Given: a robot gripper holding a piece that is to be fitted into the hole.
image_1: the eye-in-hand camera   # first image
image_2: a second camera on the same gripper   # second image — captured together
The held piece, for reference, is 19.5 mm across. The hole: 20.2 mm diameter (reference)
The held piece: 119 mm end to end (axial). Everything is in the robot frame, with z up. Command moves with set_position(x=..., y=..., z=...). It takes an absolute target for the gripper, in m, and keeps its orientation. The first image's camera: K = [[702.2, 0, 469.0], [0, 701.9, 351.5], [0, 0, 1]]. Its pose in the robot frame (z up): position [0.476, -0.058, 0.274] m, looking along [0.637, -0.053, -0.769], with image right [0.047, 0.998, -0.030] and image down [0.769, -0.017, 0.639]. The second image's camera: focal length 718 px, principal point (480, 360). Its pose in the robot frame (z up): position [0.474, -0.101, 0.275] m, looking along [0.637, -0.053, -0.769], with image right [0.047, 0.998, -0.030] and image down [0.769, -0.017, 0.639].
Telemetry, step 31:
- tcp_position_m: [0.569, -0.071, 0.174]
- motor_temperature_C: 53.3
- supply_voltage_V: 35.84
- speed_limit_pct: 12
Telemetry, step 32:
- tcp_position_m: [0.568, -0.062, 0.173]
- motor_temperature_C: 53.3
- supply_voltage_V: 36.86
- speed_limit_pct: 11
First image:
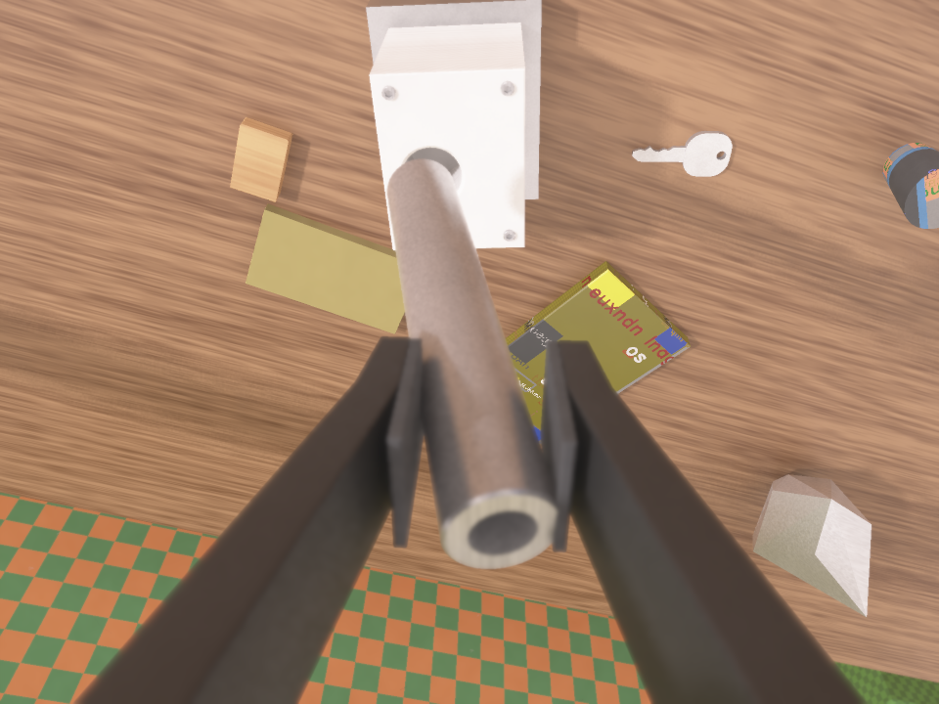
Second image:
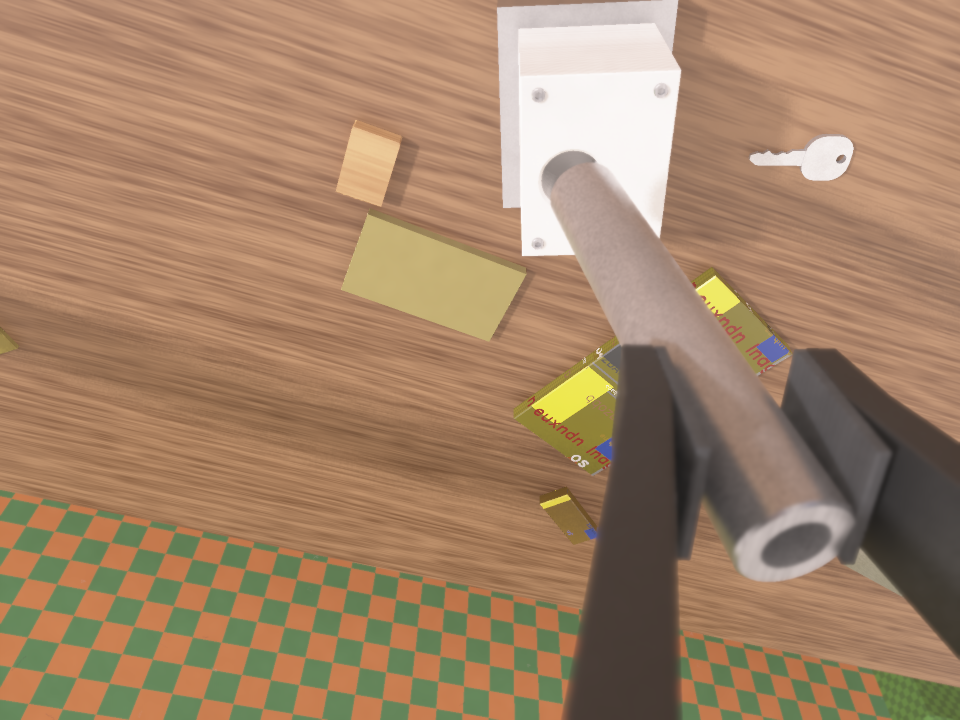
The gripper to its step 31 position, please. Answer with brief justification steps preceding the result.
Now at [0.568, -0.062, 0.173]
Move by [0.001, -0.009, 0.001]
x: 0.568 + 0.001 = 0.569
y: -0.062 - 0.009 = -0.071
z: 0.173 + 0.001 = 0.174
=> set_position(x=0.569, y=-0.071, z=0.174)

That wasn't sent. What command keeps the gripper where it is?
set_position(x=0.568, y=-0.062, z=0.173)
